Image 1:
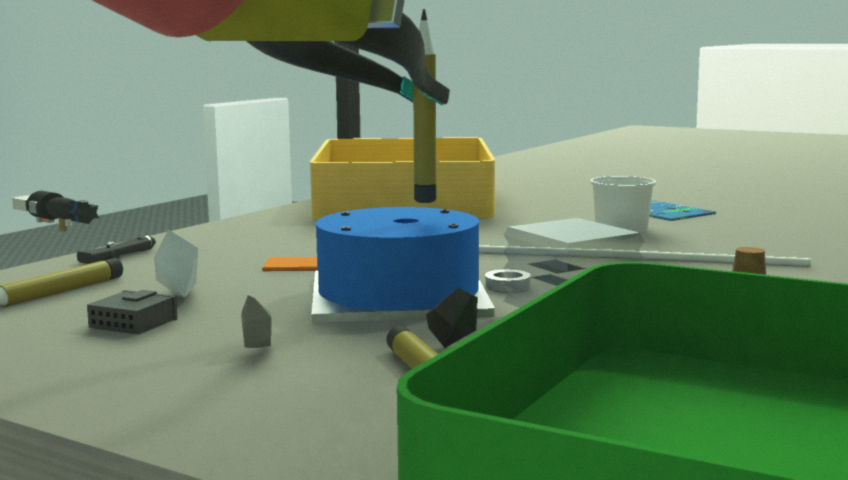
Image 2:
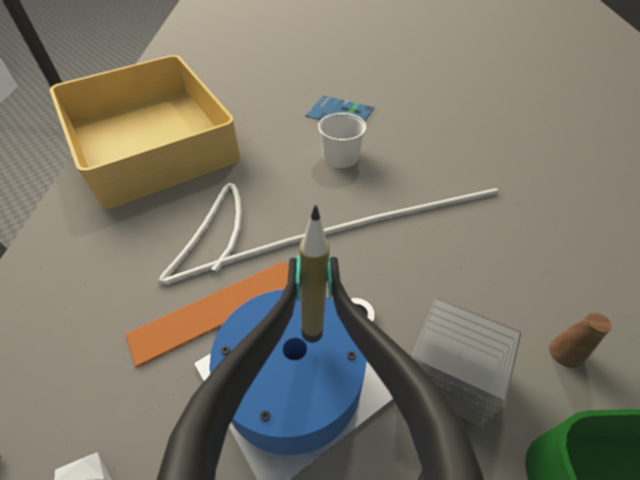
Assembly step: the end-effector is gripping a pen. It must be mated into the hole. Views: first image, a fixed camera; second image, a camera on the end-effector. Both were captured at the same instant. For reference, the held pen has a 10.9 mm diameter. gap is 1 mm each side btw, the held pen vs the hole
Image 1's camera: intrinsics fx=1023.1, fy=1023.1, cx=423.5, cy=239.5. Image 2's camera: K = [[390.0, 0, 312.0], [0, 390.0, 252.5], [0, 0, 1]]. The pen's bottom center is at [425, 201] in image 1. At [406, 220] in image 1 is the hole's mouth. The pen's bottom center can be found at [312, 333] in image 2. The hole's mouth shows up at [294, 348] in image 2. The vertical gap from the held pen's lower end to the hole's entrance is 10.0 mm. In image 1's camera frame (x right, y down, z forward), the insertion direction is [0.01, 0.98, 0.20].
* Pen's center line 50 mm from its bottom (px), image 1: [424, 98]
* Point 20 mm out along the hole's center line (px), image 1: [405, 180]
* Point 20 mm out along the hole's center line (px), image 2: [292, 330]
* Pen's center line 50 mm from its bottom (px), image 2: [313, 278]
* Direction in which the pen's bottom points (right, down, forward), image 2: [-0.01, 0.60, 0.80]
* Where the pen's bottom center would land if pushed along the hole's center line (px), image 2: [312, 342]
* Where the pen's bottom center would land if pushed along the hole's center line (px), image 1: [425, 221]
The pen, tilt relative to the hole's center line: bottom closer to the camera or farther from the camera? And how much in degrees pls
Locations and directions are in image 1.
Farther, 3°
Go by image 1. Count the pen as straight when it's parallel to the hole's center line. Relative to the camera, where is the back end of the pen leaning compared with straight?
Toward the camera
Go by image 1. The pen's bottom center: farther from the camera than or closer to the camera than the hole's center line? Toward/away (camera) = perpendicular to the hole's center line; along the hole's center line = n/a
Closer
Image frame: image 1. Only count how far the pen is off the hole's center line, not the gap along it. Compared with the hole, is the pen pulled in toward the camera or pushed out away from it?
Pulled in
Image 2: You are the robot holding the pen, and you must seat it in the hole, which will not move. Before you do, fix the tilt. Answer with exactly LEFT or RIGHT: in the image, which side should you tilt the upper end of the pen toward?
LEFT
